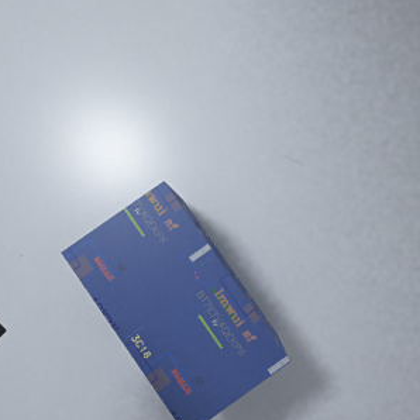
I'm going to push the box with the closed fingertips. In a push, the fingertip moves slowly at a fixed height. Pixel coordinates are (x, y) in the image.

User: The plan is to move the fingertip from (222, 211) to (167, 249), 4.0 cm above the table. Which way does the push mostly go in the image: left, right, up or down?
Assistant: left

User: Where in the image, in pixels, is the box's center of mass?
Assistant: (185, 298)

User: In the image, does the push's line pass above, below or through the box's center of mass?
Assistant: Above it

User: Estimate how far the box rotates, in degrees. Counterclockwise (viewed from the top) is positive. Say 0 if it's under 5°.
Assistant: 23
